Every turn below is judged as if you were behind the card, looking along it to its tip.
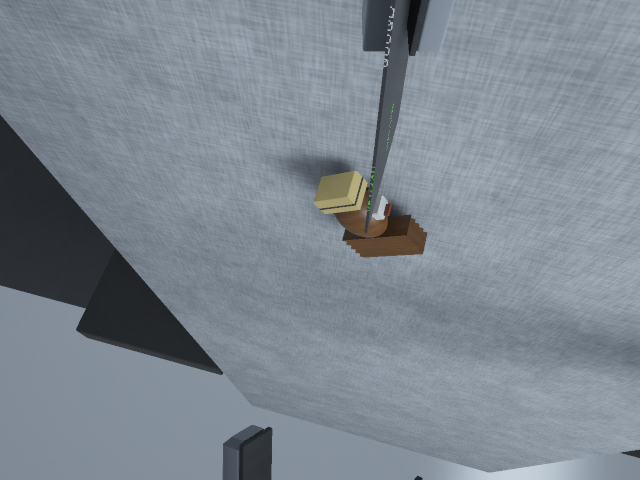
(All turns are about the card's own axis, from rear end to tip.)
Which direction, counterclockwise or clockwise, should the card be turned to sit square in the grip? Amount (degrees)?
Counterclockwise, 15°
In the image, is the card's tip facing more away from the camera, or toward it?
Away
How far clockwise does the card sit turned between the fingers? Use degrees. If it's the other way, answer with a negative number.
15
